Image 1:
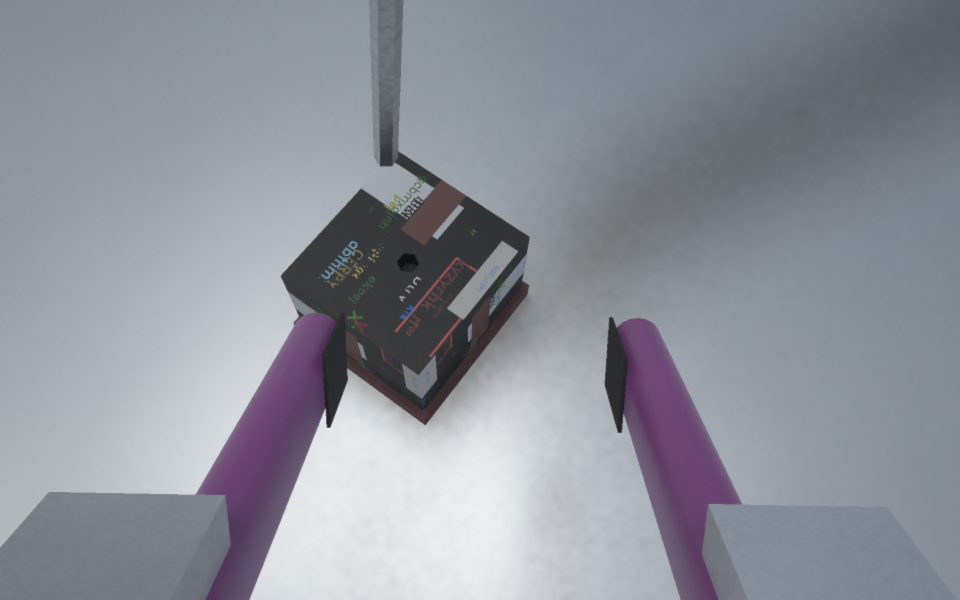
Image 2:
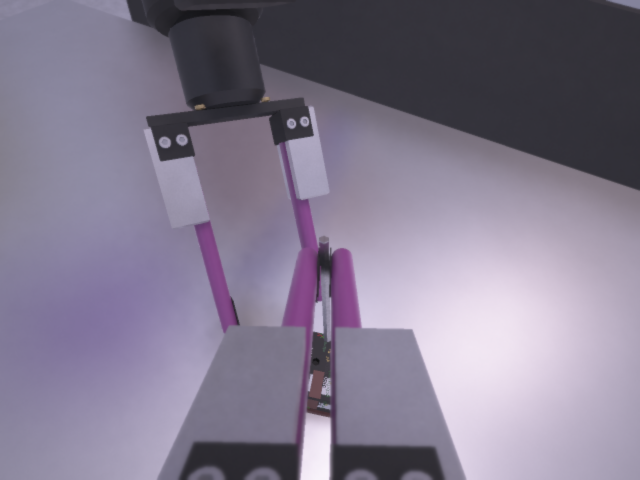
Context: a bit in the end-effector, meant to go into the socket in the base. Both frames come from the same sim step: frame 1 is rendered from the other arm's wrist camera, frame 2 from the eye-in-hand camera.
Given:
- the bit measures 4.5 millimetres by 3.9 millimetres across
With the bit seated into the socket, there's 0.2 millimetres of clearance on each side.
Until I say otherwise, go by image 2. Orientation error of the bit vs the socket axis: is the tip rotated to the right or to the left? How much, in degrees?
9° right

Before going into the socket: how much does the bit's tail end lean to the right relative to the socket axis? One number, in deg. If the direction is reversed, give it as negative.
-9

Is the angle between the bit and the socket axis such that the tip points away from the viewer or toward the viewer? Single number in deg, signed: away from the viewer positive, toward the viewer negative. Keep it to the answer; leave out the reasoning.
-3

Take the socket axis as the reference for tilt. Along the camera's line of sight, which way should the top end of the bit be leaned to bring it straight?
Toward the camera
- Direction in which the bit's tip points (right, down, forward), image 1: [-0.11, 0.27, 0.96]
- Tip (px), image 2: (327, 338)

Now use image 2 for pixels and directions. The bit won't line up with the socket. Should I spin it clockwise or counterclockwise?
Spin it 9° clockwise.

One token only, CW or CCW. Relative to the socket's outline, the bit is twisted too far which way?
CCW
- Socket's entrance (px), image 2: (316, 361)
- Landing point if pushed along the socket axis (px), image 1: (399, 254)

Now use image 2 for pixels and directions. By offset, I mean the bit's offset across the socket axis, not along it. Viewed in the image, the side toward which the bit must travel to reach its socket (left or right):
Left

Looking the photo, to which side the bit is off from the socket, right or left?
Right
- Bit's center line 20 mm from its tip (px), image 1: (386, 105)
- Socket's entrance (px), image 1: (407, 262)
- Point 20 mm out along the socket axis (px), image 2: (319, 350)
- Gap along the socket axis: 40.3 mm
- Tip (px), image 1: (385, 157)

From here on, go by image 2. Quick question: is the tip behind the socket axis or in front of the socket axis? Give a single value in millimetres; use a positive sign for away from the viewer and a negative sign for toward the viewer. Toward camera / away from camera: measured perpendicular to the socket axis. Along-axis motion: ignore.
-0.2
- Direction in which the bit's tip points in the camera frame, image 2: [0.02, 0.67, 0.74]
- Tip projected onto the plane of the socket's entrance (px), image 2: (320, 363)
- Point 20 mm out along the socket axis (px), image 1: (402, 220)
